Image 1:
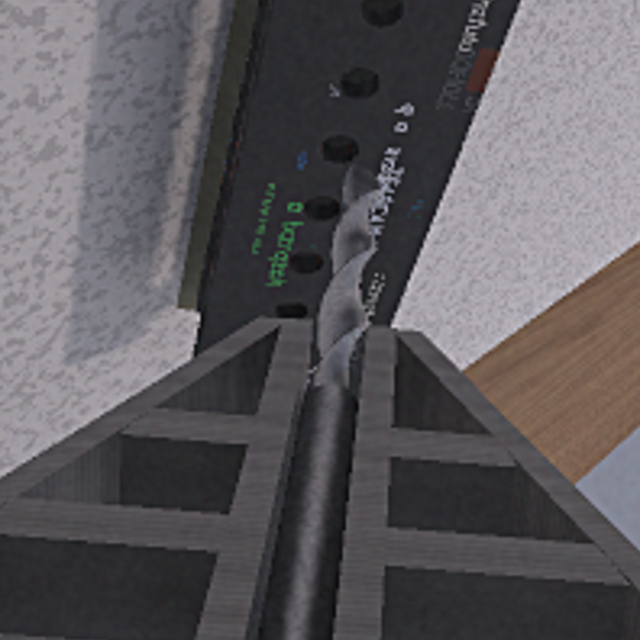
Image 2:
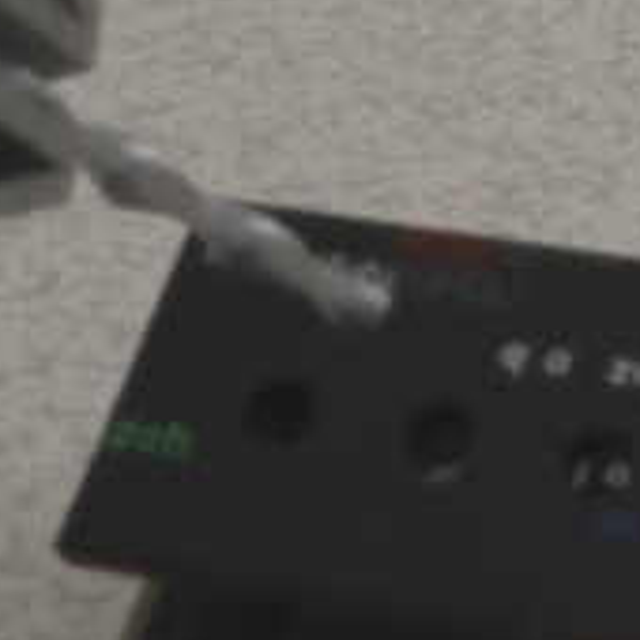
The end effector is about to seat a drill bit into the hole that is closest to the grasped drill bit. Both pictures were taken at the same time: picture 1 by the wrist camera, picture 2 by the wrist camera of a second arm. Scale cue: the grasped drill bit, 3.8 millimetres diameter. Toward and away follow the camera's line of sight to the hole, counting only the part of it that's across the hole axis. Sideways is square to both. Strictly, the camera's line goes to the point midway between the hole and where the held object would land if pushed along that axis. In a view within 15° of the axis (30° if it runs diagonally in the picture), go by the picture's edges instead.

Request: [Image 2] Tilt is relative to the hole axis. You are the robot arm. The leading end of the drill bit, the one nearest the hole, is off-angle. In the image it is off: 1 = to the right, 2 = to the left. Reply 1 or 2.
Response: 1
